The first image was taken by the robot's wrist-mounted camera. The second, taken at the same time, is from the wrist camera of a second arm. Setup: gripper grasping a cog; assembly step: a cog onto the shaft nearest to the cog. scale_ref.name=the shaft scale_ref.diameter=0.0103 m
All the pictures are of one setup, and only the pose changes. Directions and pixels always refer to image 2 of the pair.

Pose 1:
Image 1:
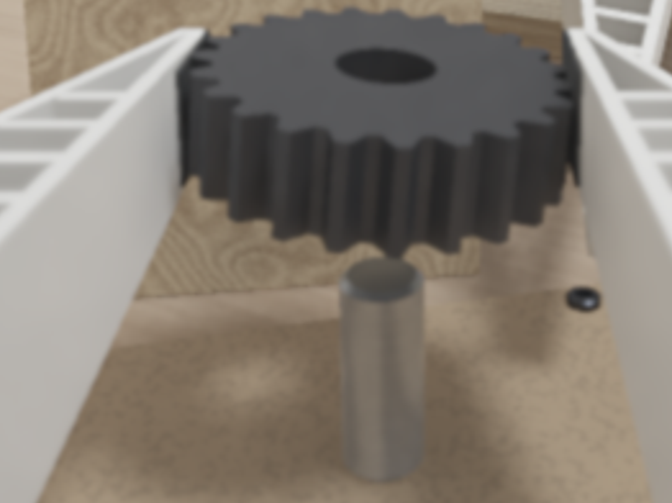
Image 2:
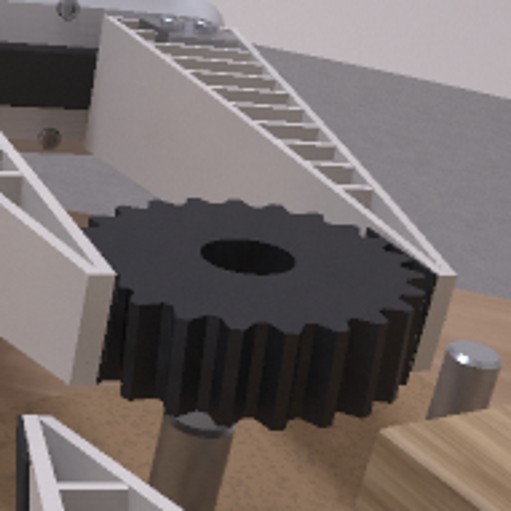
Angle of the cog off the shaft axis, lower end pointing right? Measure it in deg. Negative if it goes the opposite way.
+5
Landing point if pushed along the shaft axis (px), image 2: [216, 428]
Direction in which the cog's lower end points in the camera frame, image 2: [-0.03, 0.92, 0.40]

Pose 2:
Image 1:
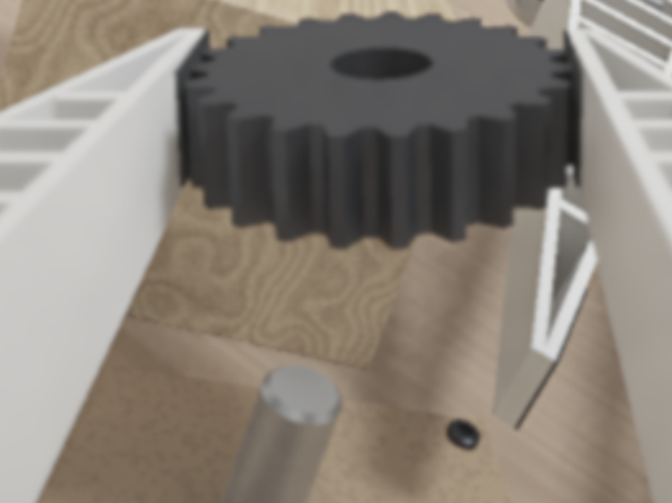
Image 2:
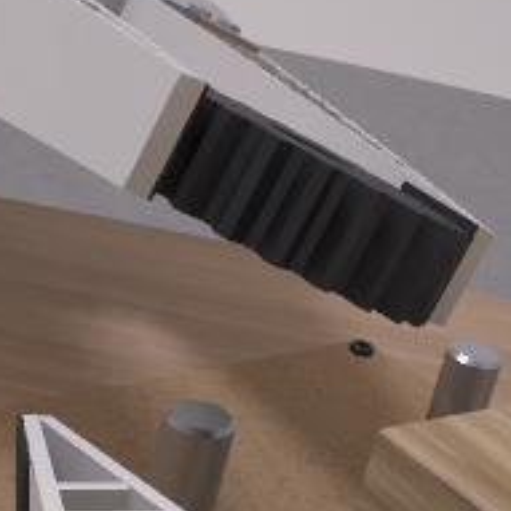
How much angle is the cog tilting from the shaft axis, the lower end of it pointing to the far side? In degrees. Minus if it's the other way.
-11
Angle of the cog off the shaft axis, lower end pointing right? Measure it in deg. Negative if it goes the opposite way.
-16
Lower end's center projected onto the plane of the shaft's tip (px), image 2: [218, 434]
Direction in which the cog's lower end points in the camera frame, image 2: [-0.42, 0.86, 0.28]

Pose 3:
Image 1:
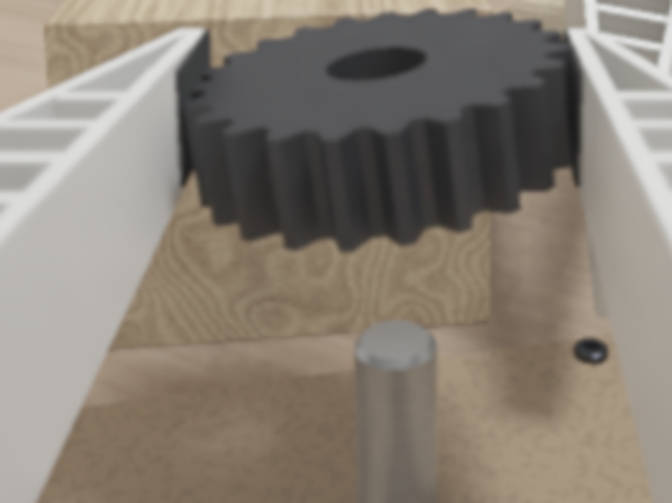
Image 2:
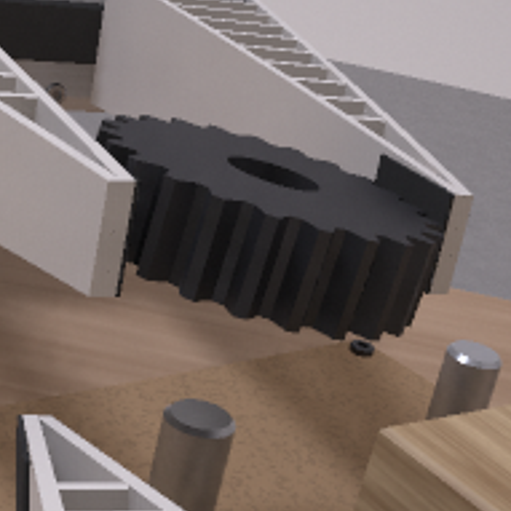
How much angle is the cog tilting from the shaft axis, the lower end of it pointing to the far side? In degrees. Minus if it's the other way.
-4
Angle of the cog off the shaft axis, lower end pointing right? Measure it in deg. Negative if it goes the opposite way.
-6
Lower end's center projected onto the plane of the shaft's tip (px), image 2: [209, 419]
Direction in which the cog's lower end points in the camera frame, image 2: [-0.23, 0.91, 0.36]

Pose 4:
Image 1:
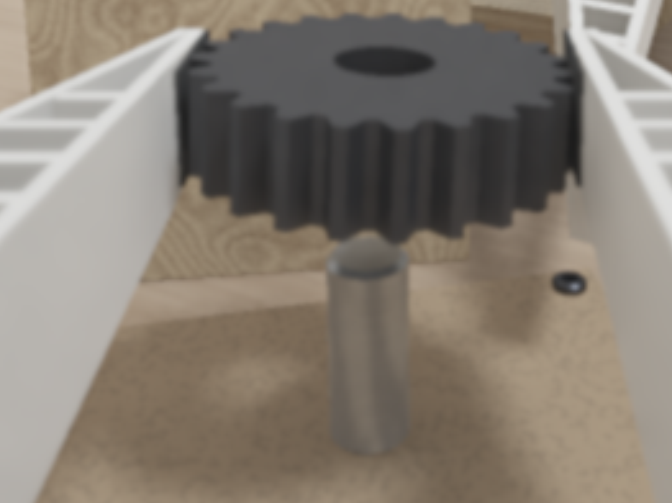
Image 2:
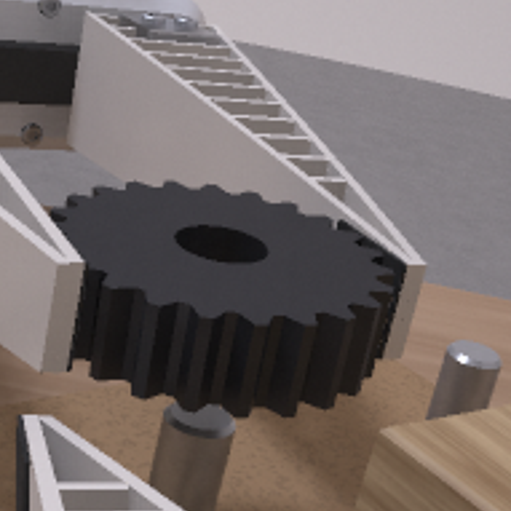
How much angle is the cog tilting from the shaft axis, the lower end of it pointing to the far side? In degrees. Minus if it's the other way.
+3
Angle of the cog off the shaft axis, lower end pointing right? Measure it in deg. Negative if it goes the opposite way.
+2
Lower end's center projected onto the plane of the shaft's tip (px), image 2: [187, 412]
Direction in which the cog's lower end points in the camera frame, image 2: [-0.08, 0.90, 0.43]
